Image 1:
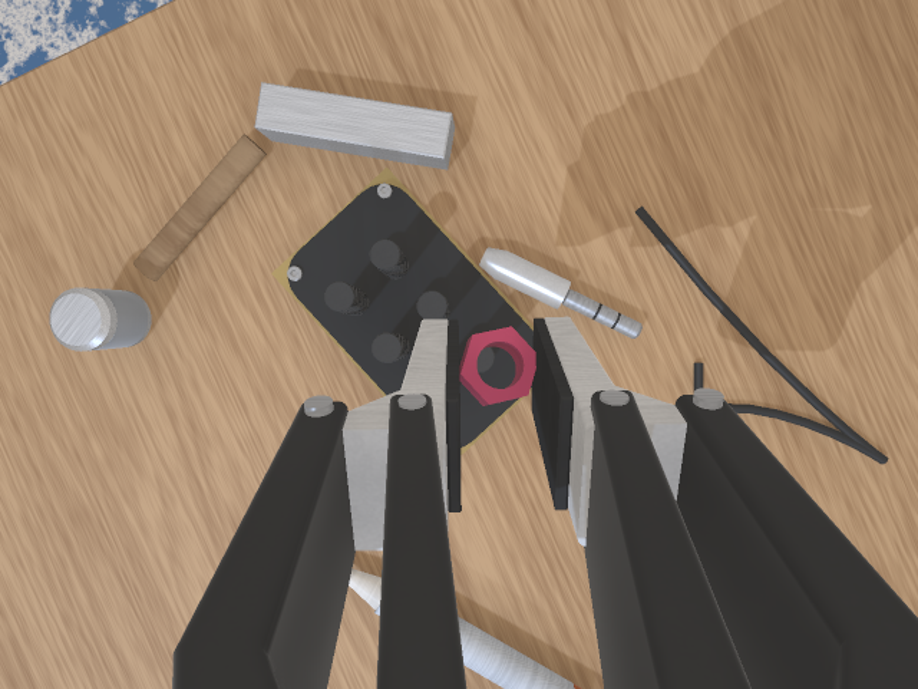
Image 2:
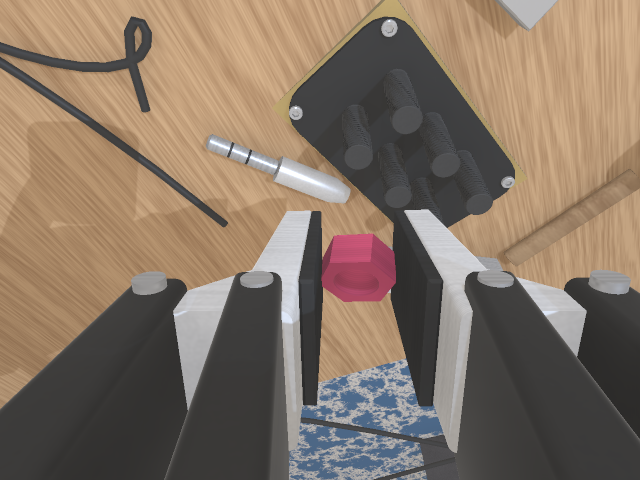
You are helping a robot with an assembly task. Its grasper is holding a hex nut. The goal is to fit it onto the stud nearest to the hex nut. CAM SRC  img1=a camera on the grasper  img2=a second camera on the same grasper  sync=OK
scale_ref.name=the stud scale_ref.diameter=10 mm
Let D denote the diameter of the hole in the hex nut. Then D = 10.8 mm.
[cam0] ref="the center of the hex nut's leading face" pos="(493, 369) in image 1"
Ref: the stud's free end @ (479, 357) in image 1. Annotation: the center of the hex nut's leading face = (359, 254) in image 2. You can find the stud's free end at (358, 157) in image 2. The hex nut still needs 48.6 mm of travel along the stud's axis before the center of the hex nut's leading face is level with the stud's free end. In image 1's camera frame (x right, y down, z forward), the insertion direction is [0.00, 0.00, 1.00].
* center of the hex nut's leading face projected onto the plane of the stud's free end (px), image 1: (485, 362)
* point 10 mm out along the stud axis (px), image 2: (359, 174)
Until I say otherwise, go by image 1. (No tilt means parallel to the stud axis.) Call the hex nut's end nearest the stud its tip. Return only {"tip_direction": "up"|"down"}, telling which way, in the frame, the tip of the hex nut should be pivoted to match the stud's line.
{"tip_direction": "up"}
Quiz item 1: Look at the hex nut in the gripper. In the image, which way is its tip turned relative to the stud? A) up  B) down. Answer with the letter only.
B
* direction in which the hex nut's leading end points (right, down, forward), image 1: [-0.12, 0.15, 0.98]
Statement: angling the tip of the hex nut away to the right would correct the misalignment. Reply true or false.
true
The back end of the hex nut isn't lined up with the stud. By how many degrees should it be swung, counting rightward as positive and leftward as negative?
-7.1°
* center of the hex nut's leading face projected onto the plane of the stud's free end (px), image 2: (352, 153)
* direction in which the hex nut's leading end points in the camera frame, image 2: [0.15, -0.76, 0.63]
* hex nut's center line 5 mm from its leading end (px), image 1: (497, 366)
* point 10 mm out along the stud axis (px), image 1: (480, 358)
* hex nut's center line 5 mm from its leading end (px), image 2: (357, 271)
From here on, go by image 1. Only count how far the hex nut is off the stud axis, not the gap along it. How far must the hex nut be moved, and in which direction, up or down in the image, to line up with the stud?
1.7 mm up
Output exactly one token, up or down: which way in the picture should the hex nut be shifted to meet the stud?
up
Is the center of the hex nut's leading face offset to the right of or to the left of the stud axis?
right
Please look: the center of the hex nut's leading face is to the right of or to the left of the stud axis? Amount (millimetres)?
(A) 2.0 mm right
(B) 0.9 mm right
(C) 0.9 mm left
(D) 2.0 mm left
A
